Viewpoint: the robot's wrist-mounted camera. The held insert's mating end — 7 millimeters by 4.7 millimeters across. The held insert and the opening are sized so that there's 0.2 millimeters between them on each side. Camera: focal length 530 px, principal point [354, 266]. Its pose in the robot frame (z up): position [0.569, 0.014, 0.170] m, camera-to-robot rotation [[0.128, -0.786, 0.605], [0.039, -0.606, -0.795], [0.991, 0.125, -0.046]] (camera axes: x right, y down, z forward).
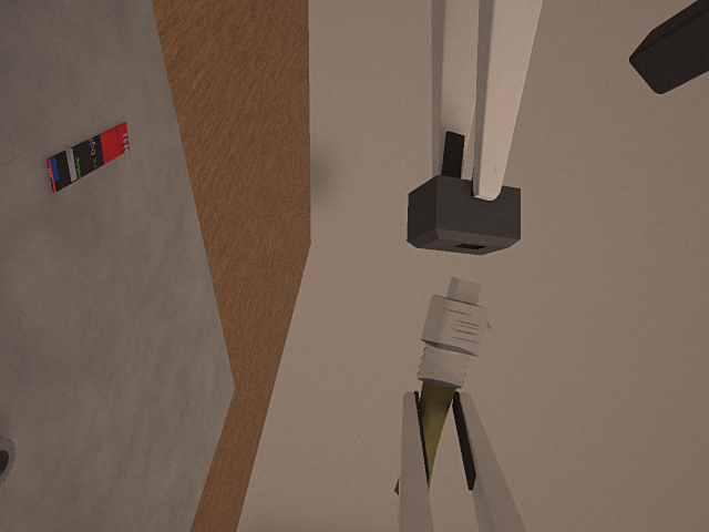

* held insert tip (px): [466, 280]
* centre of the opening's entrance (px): [469, 246]
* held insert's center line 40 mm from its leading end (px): [429, 422]
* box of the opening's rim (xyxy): [452, 243, 487, 249]
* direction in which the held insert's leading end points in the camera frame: [0.25, -0.97, -0.03]
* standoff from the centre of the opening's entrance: 9 mm
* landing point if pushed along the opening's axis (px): [467, 248]
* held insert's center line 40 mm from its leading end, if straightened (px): [464, 433]
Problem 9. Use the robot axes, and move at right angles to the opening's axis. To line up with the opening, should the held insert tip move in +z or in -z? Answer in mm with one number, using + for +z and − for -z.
0
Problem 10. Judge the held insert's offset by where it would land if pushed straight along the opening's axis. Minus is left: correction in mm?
1 mm
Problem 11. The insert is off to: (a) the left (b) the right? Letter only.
a
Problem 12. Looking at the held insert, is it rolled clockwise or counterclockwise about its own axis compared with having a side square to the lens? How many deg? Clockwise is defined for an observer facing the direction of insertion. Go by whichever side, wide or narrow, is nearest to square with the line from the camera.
clockwise, 29°
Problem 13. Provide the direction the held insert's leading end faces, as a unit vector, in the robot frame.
[0.78, 0.62, 0.12]
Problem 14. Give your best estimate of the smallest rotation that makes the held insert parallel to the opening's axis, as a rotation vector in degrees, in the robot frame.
[-6, 10, -10]
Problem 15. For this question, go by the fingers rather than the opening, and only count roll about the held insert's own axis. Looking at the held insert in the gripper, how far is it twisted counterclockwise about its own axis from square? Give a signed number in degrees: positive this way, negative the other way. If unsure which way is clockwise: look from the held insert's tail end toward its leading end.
-17
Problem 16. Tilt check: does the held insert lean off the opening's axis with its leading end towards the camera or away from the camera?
towards
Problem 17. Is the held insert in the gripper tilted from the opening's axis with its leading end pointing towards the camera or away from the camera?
towards
